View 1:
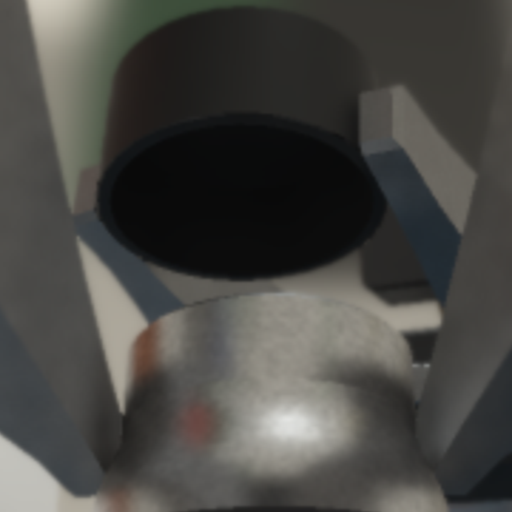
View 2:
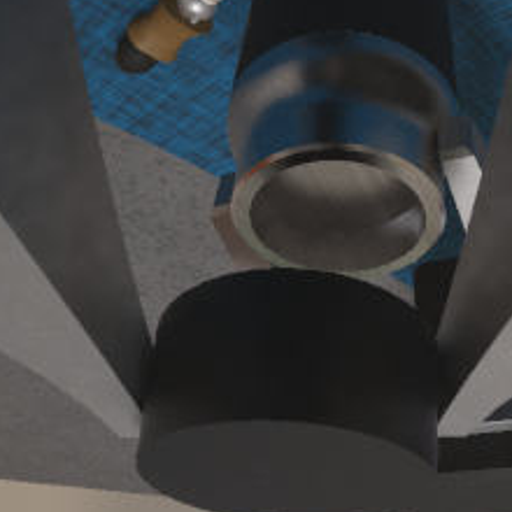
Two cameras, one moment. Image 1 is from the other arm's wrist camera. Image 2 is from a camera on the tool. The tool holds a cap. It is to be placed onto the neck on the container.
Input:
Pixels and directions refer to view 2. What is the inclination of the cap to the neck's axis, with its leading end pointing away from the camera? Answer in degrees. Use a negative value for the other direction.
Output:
0

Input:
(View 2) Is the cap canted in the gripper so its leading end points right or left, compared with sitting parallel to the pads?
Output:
Right

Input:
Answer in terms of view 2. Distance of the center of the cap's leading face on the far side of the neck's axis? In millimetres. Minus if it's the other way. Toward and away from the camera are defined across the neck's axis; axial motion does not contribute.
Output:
-1

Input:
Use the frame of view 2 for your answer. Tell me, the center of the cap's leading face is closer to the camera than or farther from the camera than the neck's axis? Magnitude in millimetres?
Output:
1 mm closer

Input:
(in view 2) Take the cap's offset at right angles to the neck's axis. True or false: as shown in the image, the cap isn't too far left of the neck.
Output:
False

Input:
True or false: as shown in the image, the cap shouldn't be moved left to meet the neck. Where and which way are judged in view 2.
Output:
True
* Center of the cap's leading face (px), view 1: (241, 208)
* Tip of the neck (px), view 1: (269, 360)
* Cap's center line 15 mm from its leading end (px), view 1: (243, 138)
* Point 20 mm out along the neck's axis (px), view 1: (269, 243)
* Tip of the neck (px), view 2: (337, 221)
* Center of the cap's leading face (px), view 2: (296, 348)
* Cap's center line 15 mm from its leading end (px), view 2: (290, 431)
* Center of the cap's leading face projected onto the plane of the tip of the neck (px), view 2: (307, 215)
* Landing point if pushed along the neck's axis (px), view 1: (238, 371)

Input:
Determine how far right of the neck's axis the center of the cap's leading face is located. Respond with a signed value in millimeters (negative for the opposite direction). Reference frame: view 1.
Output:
-4
